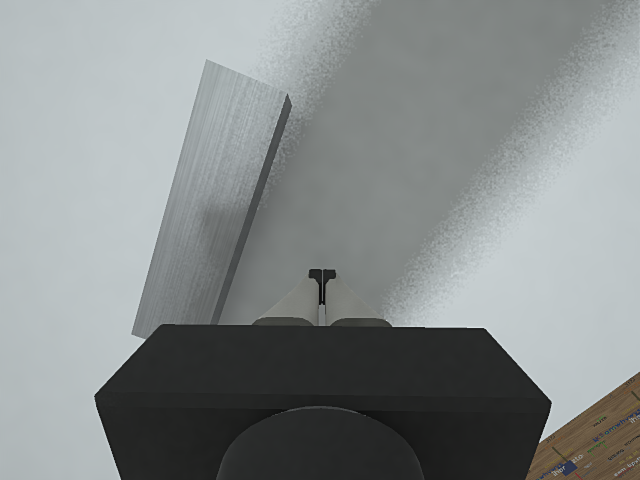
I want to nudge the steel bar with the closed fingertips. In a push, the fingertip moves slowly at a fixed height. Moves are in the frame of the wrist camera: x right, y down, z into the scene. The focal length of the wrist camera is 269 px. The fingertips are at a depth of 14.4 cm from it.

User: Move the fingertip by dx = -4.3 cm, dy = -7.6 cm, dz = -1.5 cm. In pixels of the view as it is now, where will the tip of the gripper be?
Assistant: (232, 125)

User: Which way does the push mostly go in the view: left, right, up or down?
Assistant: up

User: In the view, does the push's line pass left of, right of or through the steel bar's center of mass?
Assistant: Right of it

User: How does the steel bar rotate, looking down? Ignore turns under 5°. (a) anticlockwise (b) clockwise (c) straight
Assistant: a
